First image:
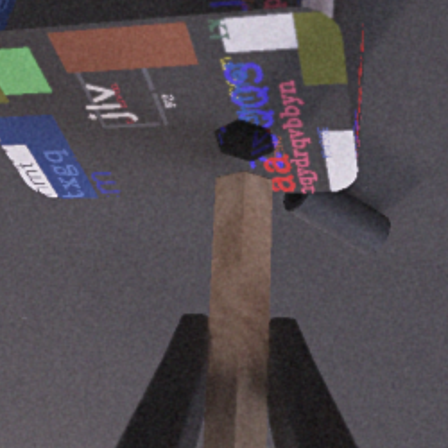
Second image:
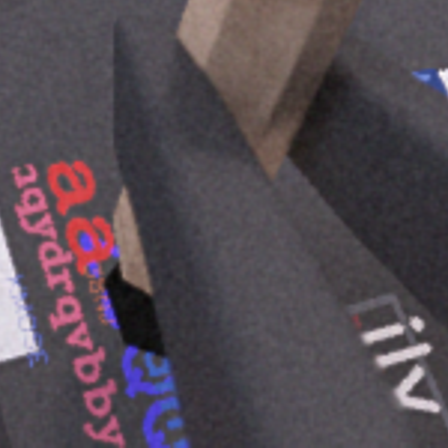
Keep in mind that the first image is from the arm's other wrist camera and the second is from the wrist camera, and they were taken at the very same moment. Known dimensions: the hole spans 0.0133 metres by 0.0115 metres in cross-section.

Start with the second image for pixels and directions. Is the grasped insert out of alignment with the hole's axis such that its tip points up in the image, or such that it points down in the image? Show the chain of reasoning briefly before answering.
Tip at [166, 250]
30 mm back along its center line: [220, 122]
If it were straight, that would be at [262, 185]
The difference has a component of 66.2 px up in the image
At about 10.96 px/mm, that's 66.2 / 10.96 = 6.0 mm
Its back end leans asin(6.0 / 30) = 12° that way, so its tip points down in the image
Final answer: down

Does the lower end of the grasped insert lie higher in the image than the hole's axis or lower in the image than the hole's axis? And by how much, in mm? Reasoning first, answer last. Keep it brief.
Tip at [166, 250], hole at [157, 300]
Gap along the axis ≈ 7.9 mm
Pushed straight in, it lands at [145, 264]
Its miss has a component of 35.8 px up in the image
Scale that way ≈ 9.58 px/mm
Offset = 35.8 / 9.58 = 3.7 mm
Final answer: higher, 3.7 mm

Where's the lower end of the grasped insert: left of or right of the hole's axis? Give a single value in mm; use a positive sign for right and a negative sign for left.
-0.9

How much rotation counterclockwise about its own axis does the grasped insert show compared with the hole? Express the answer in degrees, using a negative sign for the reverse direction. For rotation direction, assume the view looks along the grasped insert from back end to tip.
-14

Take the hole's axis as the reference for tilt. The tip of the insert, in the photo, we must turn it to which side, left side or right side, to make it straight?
left

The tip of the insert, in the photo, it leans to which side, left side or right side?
right
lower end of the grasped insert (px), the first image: [243, 183]
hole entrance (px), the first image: [244, 141]
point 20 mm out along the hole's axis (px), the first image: [232, 221]
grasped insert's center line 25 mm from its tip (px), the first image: [239, 301]
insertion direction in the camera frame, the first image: [0.13, -0.87, 0.48]
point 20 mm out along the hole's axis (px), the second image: [216, 265]
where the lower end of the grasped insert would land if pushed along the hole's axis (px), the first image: [248, 153]

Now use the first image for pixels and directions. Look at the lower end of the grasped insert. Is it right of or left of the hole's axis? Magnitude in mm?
right, 1.1 mm

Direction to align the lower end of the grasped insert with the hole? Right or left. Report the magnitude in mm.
left, 1.1 mm
